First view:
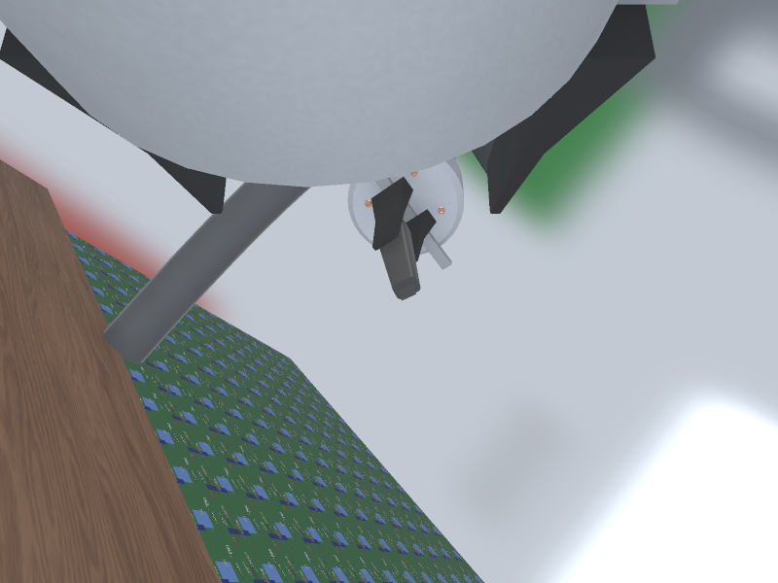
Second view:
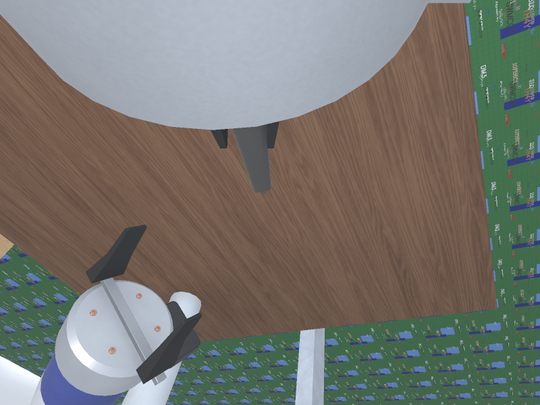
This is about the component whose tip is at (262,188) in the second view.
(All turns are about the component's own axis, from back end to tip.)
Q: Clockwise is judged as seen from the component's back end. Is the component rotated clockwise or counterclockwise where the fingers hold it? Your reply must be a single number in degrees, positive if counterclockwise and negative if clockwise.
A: +10
